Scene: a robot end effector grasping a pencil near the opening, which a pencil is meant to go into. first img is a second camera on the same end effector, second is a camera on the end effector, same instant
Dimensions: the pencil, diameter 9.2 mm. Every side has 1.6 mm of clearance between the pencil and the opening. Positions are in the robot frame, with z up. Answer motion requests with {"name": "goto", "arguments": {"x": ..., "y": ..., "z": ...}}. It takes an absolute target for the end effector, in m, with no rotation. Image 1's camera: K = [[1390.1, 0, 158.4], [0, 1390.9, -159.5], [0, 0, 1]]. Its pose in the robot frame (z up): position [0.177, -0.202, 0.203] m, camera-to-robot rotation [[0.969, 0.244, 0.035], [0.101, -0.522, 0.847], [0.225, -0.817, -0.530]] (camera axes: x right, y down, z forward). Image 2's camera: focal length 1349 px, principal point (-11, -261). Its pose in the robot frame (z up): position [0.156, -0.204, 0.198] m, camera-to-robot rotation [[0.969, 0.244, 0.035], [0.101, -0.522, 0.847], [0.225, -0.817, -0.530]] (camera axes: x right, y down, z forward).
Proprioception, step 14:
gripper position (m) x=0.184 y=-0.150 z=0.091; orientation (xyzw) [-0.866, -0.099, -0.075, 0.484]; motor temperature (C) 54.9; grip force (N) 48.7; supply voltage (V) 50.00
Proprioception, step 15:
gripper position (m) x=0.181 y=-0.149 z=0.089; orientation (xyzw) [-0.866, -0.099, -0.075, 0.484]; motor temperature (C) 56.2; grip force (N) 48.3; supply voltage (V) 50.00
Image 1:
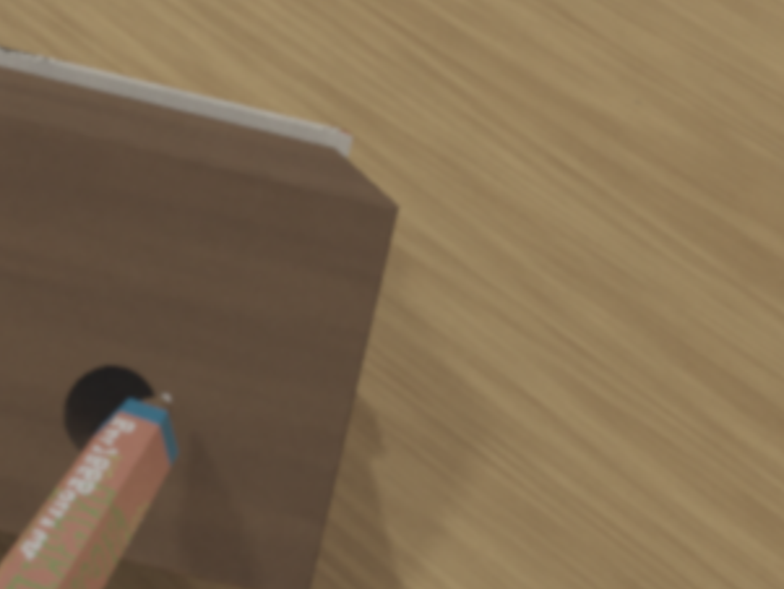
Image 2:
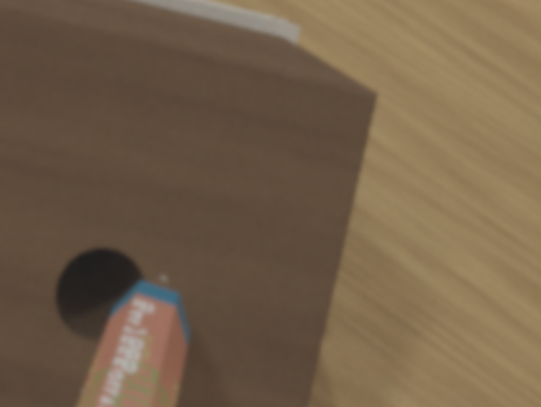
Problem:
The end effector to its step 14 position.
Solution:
{"name": "goto", "arguments": {"x": 0.184, "y": -0.150, "z": 0.091}}
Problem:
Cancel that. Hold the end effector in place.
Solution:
{"name": "goto", "arguments": {"x": 0.181, "y": -0.149, "z": 0.089}}
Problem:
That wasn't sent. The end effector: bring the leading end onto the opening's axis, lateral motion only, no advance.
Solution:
{"name": "goto", "arguments": {"x": 0.176, "y": -0.153, "z": 0.084}}
